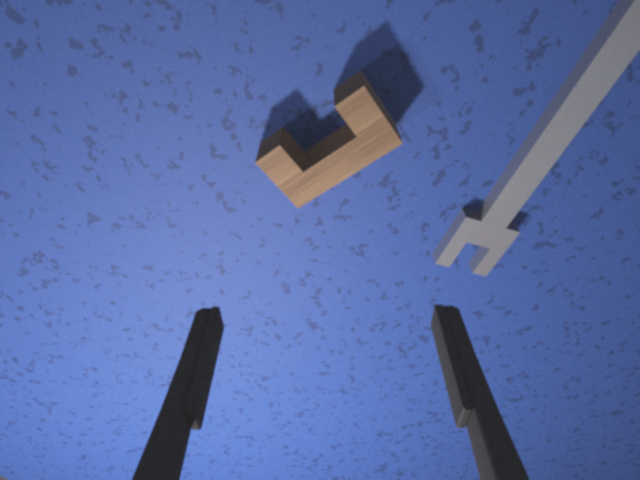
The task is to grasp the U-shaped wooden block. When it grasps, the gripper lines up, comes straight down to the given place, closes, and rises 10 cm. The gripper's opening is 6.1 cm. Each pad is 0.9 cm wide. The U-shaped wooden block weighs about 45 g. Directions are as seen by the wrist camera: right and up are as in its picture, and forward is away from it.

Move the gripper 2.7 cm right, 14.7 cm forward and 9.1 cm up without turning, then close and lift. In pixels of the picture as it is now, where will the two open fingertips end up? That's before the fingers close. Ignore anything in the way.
[317, 131] and [413, 130]

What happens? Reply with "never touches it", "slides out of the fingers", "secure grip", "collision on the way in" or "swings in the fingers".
secure grip

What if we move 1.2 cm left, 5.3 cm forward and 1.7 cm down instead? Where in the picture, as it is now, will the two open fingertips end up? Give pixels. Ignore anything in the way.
[221, 335] and [368, 333]
